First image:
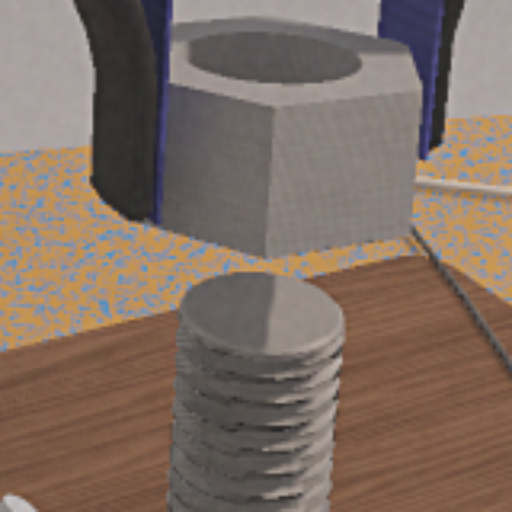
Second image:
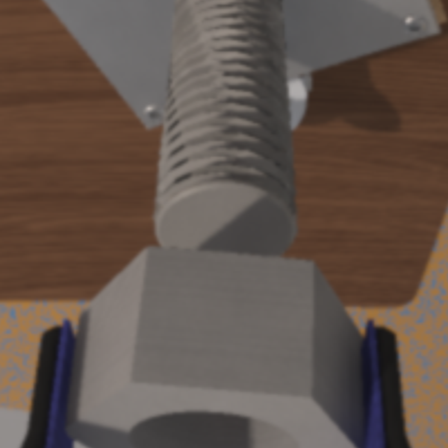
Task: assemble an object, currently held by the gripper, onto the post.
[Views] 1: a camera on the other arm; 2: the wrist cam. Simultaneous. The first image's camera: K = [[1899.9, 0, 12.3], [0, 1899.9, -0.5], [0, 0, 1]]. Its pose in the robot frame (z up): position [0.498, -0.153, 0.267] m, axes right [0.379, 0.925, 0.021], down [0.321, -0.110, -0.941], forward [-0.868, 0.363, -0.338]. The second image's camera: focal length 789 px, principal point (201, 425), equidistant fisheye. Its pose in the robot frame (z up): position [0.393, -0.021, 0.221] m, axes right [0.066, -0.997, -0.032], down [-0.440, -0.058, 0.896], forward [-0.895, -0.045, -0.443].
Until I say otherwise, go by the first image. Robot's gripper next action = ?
Swing the object's rear end 5 degrees toward the camera, pivoting on its leading end. Move the object 1.1 mm right and 1.8 mm toward the camera. Then guide it straight on.
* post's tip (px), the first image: (261, 308)
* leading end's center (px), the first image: (261, 198)
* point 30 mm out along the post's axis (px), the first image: (276, 111)
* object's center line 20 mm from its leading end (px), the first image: (270, 59)
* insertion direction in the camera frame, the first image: [-0.02, 0.94, 0.34]
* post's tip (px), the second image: (225, 233)
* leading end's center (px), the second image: (222, 321)
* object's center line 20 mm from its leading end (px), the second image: (213, 442)
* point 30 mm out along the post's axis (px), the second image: (222, 394)
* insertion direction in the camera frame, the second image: [0.03, -0.90, 0.44]
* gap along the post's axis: 16.0 mm
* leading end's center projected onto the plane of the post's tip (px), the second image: (224, 241)
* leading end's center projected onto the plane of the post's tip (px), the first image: (254, 301)
